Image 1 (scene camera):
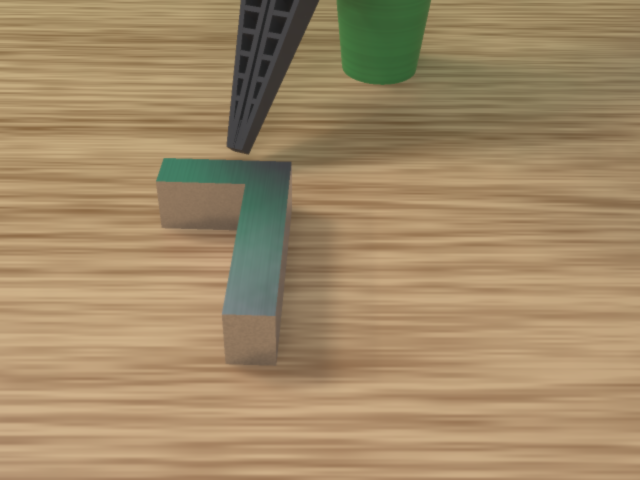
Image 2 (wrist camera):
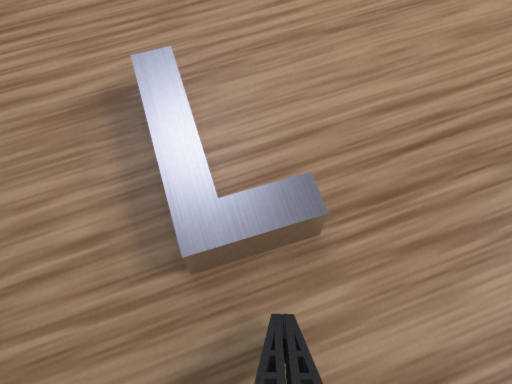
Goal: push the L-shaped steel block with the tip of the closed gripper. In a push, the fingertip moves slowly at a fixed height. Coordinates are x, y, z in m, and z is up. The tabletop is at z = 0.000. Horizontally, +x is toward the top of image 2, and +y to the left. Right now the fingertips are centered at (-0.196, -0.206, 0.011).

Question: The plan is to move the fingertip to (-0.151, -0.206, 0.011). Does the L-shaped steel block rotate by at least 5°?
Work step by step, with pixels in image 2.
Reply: The push goes from (282, 325) to (279, 220).
In image 2, it goes mostly up.
The center of mass is at (204, 170).
The push's line passes right of the center of mass.
Pushing up, right of the center of mass, turns it counterclockwise.
Answer: Yes
